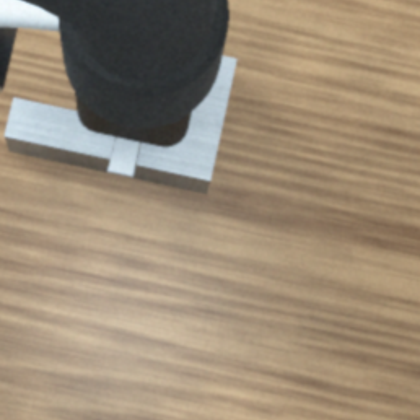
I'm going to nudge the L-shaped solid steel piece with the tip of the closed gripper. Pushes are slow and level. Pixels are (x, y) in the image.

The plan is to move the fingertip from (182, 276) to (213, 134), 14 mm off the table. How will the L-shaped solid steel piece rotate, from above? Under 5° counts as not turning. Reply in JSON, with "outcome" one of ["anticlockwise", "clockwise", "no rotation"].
{"outcome": "anticlockwise"}
